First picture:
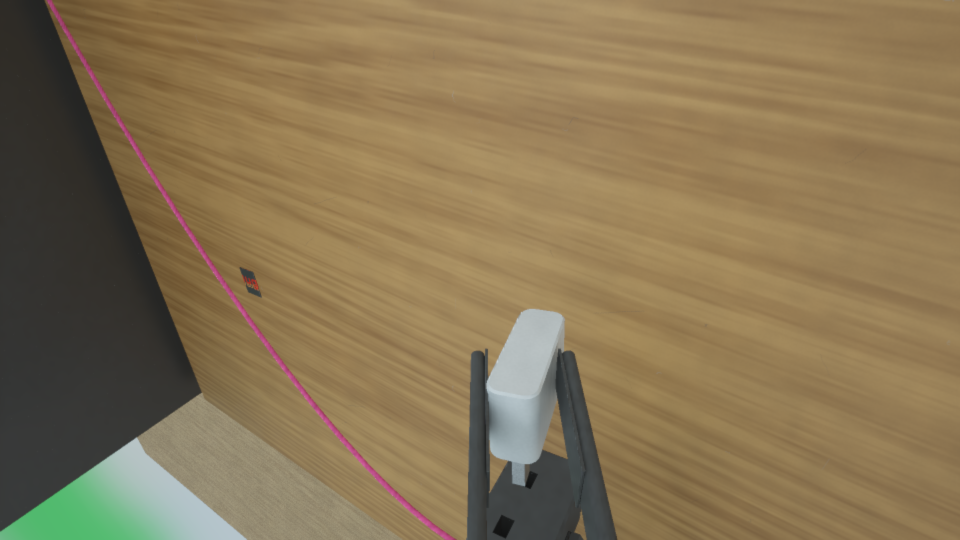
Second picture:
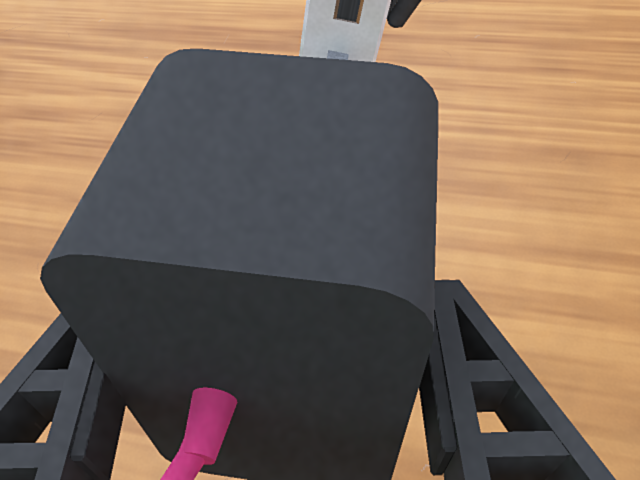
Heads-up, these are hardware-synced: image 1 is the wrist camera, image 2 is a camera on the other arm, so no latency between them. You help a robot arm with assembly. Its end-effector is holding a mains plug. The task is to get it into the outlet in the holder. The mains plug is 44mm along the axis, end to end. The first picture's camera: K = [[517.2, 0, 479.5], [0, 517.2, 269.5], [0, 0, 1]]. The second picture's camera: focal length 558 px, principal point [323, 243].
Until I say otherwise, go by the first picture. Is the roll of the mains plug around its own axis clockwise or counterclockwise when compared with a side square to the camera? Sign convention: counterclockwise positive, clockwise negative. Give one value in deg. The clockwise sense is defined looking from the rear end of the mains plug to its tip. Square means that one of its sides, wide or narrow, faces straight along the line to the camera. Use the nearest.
-15
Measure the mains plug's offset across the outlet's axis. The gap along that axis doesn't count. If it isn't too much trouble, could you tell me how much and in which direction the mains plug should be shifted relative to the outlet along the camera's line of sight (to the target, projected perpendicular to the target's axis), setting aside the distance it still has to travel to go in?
2.2 mm away from the camera
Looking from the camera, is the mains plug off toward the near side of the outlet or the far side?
Near side
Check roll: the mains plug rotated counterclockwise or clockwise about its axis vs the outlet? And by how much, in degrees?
counterclockwise, 9°
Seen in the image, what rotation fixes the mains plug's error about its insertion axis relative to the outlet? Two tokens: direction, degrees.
clockwise 9
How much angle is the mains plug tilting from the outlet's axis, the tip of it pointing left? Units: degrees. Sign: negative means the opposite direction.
-1
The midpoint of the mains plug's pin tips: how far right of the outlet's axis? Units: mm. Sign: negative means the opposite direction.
+4.4
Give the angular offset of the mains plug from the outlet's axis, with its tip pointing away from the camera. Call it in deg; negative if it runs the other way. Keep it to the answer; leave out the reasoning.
-2
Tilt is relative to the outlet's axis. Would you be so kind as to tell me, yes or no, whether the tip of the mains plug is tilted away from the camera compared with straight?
No
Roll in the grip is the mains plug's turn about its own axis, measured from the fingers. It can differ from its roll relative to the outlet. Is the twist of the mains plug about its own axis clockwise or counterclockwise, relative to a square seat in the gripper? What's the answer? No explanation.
clockwise
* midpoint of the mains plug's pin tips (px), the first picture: [529, 451]
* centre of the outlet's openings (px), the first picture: [516, 501]
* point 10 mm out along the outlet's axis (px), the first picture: [516, 484]
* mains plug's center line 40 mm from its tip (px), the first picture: [528, 357]
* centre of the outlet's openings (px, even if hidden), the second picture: [269, 202]
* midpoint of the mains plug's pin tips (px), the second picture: [336, 68]
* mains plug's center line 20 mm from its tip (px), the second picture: [346, 7]
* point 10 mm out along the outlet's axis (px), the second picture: [283, 150]
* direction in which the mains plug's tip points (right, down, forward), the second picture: [-0.11, 0.76, -0.64]
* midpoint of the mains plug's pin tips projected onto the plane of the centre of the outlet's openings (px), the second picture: [306, 204]
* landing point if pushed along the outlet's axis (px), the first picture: [528, 507]
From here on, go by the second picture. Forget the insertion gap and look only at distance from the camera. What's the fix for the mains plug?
Move it away from the camera.
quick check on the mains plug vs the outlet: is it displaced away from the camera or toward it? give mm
toward the camera, 1.4 mm
